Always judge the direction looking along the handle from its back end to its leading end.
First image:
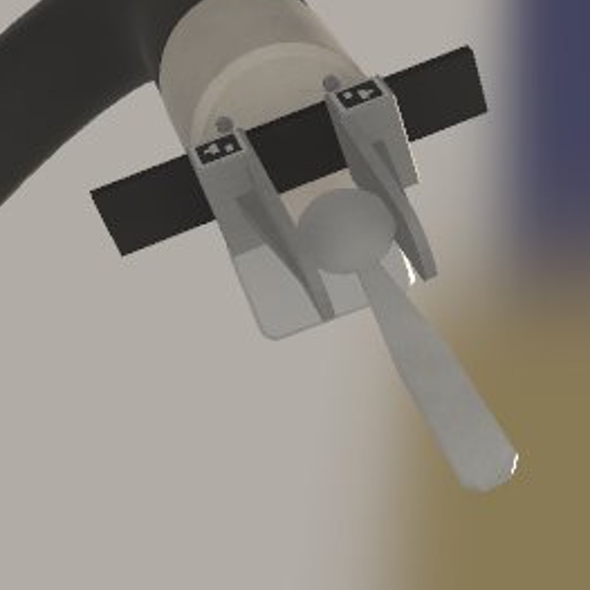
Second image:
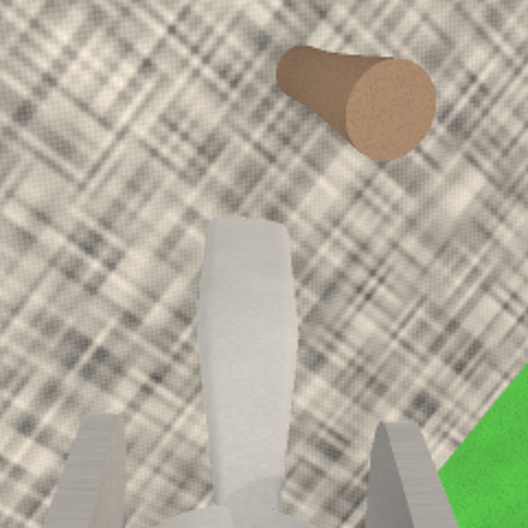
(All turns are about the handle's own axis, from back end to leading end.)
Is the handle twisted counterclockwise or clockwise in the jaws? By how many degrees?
5° clockwise
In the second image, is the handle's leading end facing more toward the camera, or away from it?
Away
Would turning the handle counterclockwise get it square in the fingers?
Yes
